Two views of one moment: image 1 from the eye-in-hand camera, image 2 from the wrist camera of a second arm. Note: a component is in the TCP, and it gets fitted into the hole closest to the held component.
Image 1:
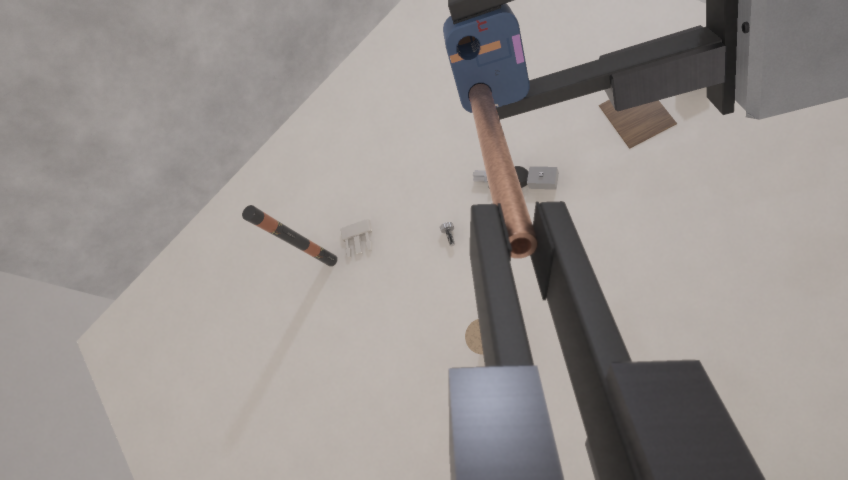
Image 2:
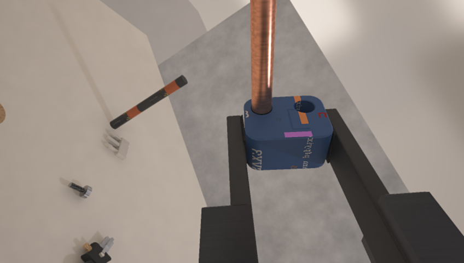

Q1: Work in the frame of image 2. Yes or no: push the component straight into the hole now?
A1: Yes. It's lined up and straight, so guide it straight in.
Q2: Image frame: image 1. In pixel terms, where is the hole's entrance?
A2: (480, 94)
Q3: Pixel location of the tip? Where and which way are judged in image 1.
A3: (480, 94)
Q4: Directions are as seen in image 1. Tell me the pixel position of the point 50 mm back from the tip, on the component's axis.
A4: (491, 139)
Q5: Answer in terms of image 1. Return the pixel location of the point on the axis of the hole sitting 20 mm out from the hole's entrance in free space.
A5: (484, 110)
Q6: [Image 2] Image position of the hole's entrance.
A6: (261, 107)
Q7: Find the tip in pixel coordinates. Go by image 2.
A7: (261, 107)
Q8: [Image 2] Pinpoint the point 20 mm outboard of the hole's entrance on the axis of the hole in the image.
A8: (262, 77)
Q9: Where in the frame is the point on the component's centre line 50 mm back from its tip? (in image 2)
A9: (262, 19)
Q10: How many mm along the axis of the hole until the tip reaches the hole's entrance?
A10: 0.2 mm
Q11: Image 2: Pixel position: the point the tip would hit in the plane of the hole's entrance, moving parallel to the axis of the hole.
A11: (261, 107)
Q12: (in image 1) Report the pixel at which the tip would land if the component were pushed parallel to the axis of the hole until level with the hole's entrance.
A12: (480, 94)
